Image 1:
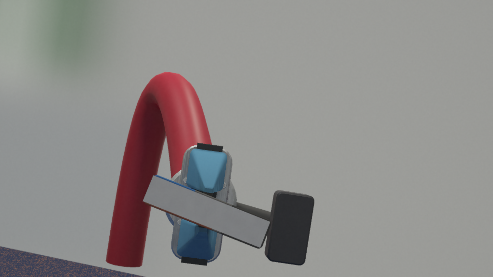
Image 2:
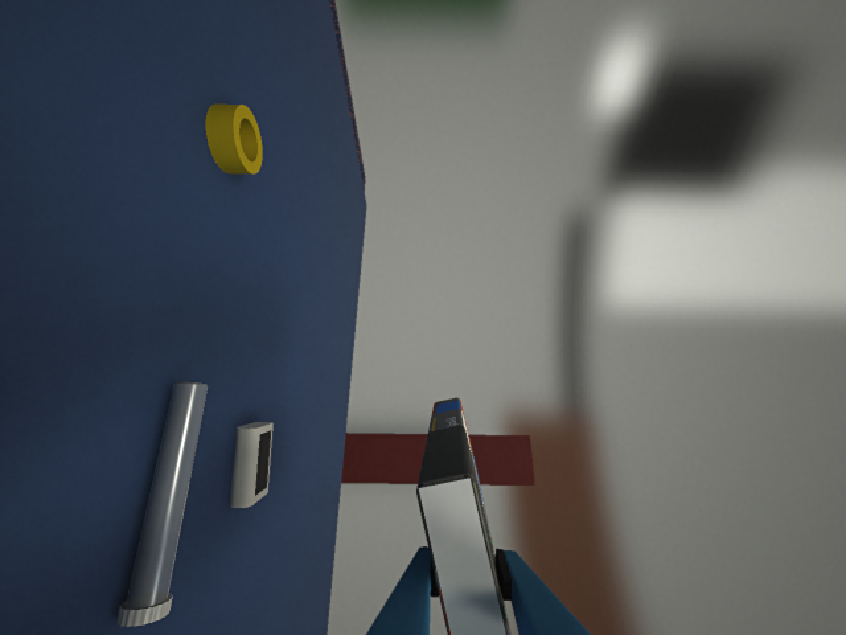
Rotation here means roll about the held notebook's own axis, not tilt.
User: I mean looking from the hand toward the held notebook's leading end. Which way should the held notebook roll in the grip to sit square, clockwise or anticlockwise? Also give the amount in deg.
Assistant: clockwise, 14°
